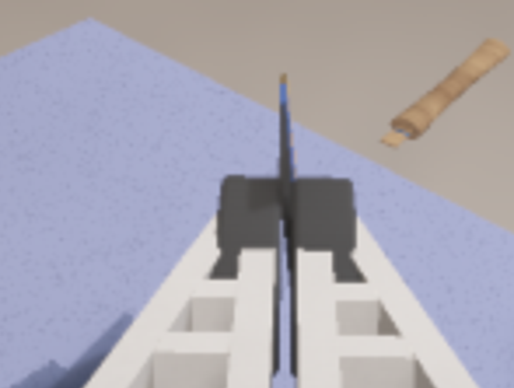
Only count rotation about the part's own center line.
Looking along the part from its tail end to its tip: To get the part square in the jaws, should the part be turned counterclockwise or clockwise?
clockwise

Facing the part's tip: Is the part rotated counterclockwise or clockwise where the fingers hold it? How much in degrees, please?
6° clockwise

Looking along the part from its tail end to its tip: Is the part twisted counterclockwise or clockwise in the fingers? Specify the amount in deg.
6° counterclockwise
